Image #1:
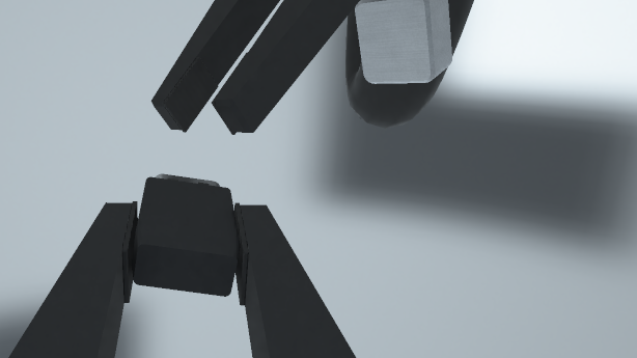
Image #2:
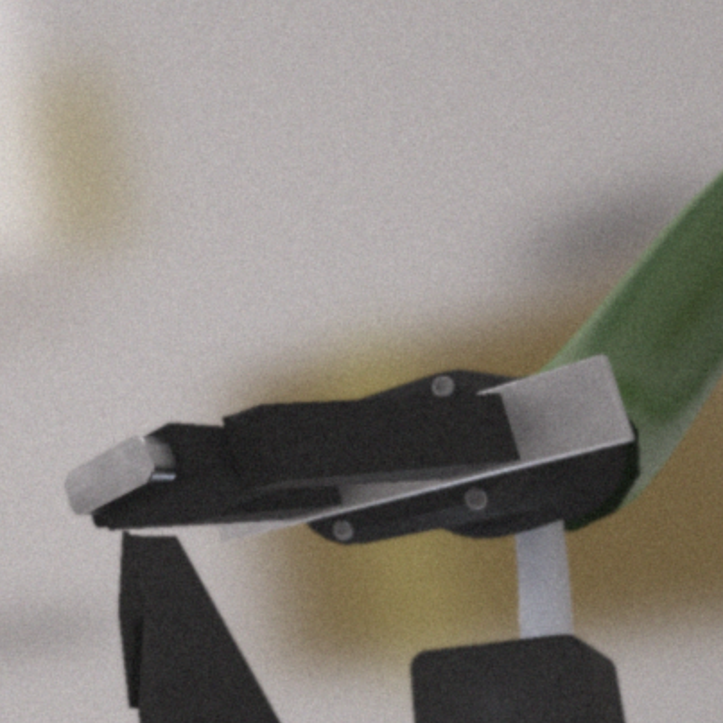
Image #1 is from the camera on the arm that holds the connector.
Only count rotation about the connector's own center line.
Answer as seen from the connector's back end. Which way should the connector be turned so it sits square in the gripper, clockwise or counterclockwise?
counterclockwise
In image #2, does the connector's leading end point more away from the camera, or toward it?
toward
